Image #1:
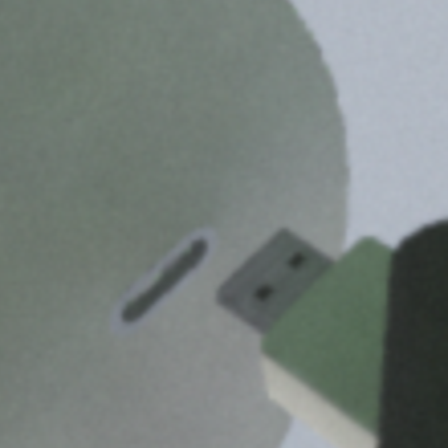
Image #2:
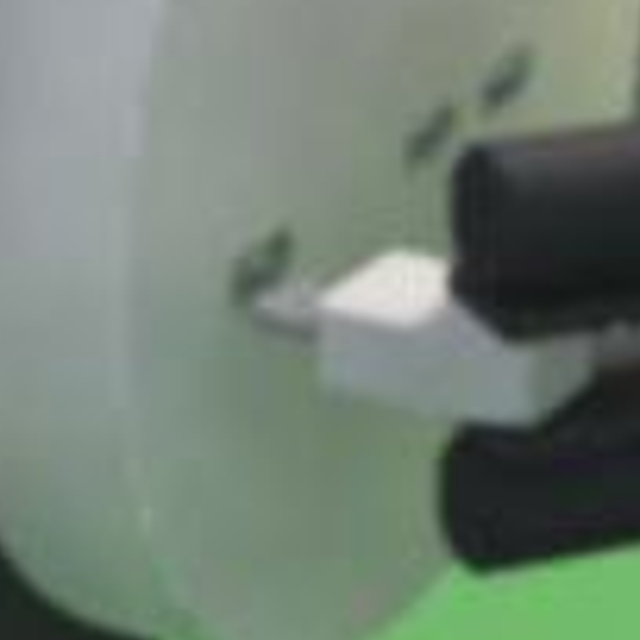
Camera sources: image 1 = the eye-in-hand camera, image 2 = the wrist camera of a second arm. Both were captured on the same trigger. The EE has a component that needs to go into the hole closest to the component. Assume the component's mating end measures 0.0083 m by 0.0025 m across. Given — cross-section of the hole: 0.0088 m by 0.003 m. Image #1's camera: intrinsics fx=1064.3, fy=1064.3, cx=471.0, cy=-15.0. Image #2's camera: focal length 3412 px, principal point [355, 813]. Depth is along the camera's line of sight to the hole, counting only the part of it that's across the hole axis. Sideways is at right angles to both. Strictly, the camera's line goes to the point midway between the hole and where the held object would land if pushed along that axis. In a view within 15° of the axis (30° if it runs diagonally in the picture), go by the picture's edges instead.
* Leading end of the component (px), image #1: [251, 264]
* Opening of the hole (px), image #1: [165, 279]
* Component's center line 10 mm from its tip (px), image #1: [346, 331]
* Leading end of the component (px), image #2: [277, 302]
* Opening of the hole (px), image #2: [261, 267]
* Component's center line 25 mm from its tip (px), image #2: [559, 365]
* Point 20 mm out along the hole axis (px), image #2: [482, 320]
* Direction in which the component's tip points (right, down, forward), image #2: [-0.87, -0.26, 0.43]
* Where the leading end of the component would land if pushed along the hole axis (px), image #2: [229, 290]
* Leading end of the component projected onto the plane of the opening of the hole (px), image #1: [213, 237]

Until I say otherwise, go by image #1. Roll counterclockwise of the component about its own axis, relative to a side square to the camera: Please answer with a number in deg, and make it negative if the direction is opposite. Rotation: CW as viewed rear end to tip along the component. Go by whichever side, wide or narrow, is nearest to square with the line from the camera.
-23.7

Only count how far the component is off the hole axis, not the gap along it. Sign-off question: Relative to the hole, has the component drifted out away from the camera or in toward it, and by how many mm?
Out away from the camera, 2 mm

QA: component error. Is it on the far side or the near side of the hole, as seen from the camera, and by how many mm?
Far side, 2 mm

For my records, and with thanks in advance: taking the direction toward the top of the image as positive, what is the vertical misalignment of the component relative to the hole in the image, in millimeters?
+5 mm

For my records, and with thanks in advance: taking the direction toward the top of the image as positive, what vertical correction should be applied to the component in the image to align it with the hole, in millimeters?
-5 mm

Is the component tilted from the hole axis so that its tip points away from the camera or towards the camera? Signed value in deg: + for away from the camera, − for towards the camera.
-2.1

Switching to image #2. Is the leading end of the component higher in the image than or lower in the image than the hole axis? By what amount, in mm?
Lower, 2 mm
